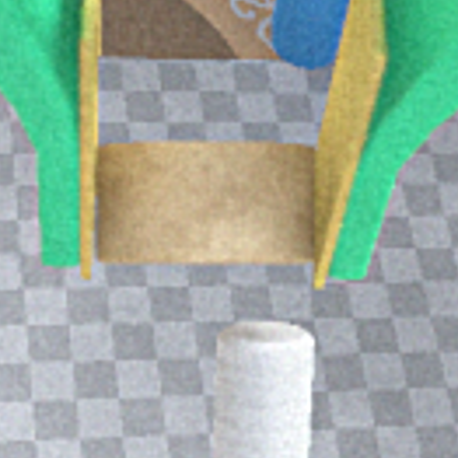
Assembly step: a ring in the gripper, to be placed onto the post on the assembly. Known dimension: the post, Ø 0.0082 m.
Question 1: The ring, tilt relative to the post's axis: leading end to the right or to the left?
right
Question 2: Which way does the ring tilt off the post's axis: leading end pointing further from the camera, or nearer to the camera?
nearer
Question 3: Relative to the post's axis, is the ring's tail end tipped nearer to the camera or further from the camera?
further
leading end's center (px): (205, 262)
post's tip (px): (265, 331)
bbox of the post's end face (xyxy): [225, 320, 306, 342]
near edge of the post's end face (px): (266, 342)
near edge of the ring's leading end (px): (201, 264)
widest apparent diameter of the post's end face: 81 px
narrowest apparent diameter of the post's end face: 21 px
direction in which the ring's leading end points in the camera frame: [0.00, 1.00, 0.05]
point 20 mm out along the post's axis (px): (276, 96)
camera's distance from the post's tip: 13.9 cm
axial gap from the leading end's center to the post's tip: 5.9 mm
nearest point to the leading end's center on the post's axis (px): (269, 264)
